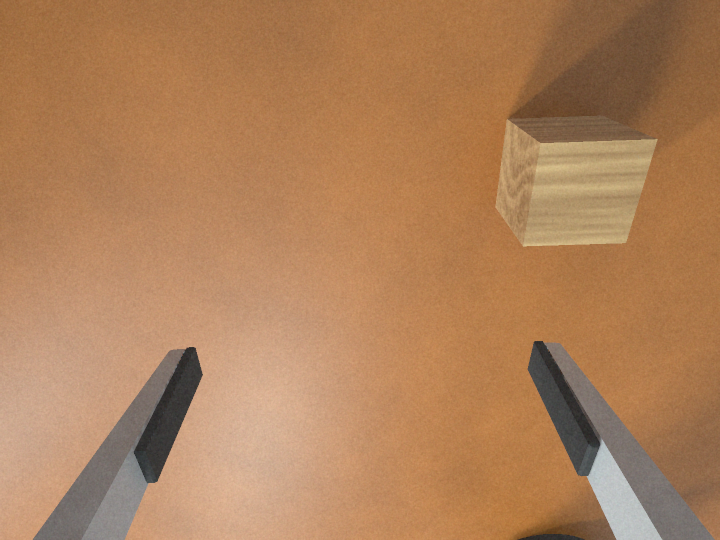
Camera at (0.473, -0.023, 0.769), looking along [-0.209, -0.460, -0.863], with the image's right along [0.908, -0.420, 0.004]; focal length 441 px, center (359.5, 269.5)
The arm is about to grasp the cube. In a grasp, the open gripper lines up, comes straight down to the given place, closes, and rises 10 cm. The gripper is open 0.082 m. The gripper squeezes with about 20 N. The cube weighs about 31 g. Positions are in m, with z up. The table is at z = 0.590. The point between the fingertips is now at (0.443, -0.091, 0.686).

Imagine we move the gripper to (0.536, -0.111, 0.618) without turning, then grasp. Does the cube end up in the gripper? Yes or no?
Yes
